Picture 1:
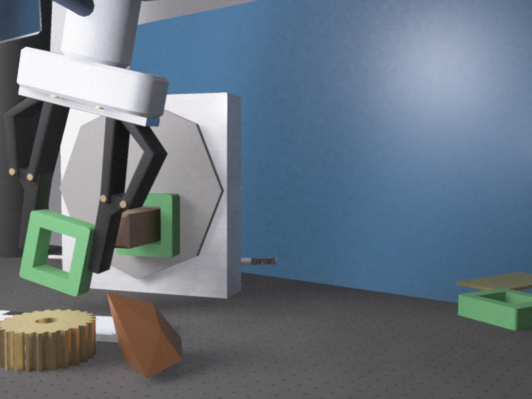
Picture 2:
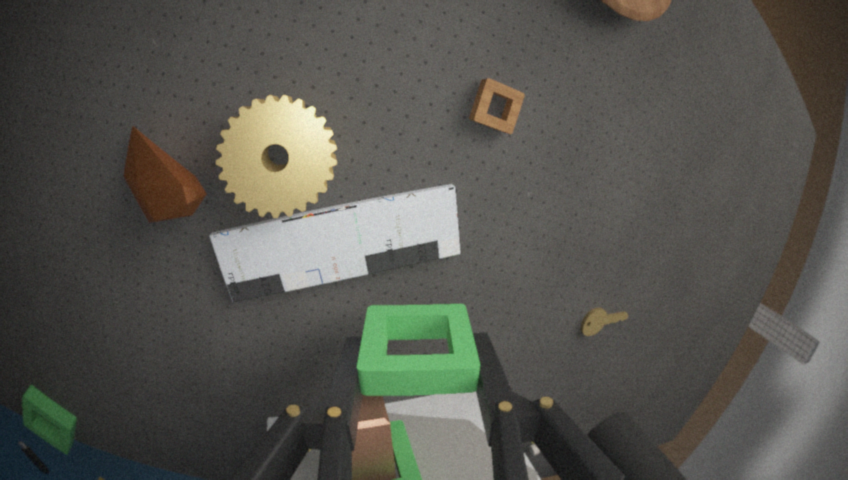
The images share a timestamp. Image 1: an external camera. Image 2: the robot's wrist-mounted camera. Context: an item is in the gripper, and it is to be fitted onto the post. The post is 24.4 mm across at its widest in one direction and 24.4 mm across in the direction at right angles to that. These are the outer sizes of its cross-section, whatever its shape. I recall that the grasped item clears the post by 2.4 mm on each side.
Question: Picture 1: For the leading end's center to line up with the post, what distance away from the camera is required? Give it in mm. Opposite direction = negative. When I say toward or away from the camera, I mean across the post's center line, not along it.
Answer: -33
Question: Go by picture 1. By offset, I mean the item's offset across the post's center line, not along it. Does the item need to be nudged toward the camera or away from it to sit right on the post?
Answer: Toward it
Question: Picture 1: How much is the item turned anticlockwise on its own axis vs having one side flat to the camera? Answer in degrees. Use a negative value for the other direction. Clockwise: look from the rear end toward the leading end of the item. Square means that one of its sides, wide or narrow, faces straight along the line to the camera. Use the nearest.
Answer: -26.5
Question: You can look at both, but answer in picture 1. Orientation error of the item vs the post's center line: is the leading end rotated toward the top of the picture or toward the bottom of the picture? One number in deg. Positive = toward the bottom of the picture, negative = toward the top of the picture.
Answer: 0.0
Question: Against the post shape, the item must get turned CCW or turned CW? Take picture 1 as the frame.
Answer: CCW
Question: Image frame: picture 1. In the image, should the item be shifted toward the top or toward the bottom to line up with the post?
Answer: Toward the top
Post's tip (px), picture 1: (112, 231)
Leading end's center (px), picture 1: (66, 250)
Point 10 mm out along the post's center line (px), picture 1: (104, 232)
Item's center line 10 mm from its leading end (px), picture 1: (57, 252)
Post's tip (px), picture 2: (356, 404)
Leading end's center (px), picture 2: (417, 358)
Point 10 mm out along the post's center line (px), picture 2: (353, 388)
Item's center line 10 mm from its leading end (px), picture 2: (417, 341)
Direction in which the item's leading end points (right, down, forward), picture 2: [0.00, 0.93, 0.37]
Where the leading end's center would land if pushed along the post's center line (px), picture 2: (418, 372)
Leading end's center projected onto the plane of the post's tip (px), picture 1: (74, 248)
